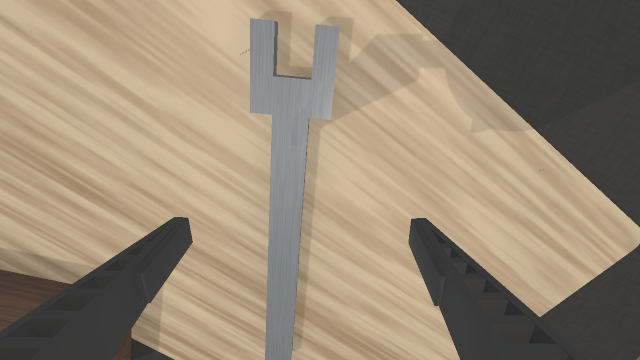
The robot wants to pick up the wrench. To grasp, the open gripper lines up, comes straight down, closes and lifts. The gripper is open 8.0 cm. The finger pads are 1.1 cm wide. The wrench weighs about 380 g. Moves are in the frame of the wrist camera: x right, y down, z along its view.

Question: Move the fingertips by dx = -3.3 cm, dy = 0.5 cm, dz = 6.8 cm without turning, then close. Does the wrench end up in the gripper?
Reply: Yes.

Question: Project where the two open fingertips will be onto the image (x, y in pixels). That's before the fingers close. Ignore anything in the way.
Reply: [181, 220] and [319, 221]
